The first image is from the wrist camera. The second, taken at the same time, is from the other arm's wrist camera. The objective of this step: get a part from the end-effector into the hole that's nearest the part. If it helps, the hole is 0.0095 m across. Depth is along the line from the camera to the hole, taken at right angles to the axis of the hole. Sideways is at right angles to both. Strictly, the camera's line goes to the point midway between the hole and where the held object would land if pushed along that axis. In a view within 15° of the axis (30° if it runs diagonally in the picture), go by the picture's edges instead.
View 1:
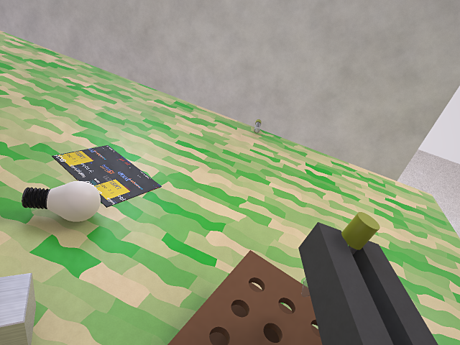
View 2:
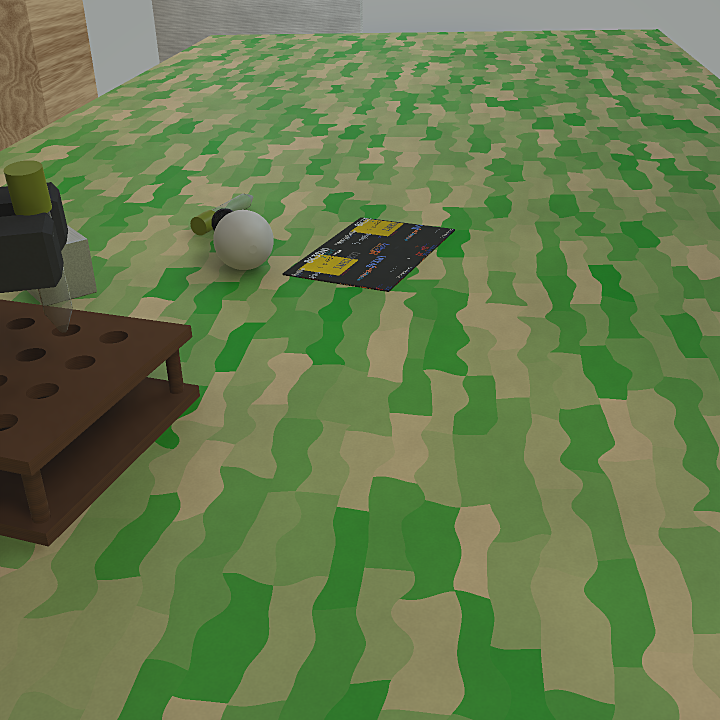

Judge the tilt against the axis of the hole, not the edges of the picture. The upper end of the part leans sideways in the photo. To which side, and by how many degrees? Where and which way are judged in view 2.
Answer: Left, 2°
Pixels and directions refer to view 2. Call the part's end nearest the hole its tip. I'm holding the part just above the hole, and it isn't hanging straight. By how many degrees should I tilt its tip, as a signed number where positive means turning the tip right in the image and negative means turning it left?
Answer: -2°
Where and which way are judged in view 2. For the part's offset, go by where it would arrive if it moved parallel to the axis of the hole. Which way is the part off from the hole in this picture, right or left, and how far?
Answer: Left, 2.9 mm
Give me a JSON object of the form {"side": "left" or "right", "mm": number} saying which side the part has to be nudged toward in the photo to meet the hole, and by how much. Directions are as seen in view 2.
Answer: {"side": "right", "mm": 2.9}
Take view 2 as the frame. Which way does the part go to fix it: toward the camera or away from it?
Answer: Away from the camera, 3.0 mm.
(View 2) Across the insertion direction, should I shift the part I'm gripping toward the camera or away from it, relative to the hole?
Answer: I should shift it away from the camera.
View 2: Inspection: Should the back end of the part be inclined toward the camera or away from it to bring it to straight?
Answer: The back end should be inclined 8° away from the camera.
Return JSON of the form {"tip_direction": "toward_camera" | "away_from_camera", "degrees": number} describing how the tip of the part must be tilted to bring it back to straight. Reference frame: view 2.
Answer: {"tip_direction": "toward_camera", "degrees": 8}
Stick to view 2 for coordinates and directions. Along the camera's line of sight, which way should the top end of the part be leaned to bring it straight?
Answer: Away from the camera
